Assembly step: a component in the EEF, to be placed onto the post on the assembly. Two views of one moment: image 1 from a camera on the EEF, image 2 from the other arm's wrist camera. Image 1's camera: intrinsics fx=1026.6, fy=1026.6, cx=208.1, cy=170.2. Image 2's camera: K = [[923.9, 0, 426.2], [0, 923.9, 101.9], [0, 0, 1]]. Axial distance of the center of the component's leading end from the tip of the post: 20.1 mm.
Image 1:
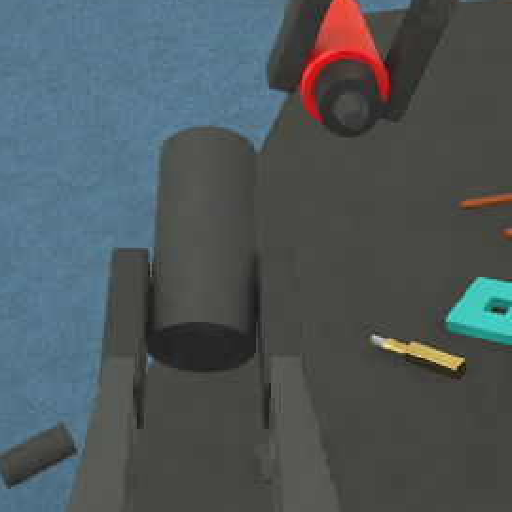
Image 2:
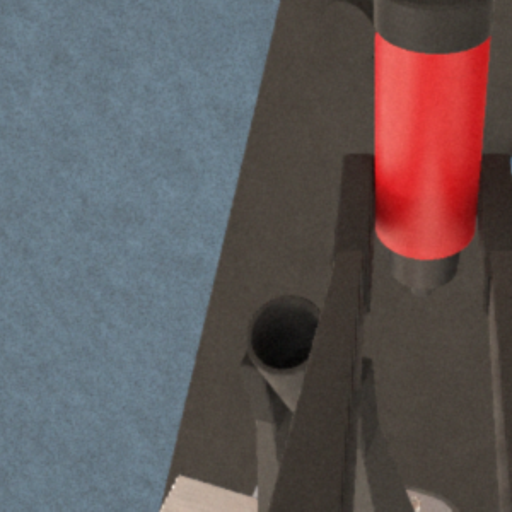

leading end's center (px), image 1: (208, 155)
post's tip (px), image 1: (354, 120)
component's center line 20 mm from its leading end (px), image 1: (204, 248)
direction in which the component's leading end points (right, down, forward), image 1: [0.03, -0.81, 0.59]
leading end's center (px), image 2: (285, 334)
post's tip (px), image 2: (422, 289)
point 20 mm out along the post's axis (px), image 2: (419, 360)
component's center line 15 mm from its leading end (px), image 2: (298, 354)
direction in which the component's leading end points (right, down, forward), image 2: [-0.07, -0.52, -0.85]
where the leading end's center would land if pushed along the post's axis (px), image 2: (280, 263)
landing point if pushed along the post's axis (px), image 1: (207, 110)
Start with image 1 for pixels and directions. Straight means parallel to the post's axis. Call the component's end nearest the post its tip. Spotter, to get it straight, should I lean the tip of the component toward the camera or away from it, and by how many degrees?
Away from the camera, 26°
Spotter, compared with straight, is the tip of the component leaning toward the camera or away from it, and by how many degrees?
Toward the camera, 26°
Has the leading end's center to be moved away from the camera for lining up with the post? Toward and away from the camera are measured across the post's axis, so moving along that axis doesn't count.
yes
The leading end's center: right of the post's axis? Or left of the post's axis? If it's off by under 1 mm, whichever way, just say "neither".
left
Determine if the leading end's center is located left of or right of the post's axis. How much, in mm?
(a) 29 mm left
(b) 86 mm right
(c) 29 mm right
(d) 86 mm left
a
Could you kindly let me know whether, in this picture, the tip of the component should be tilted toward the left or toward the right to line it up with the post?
The tip should be tilted toward the left.
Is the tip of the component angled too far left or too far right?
Too far right
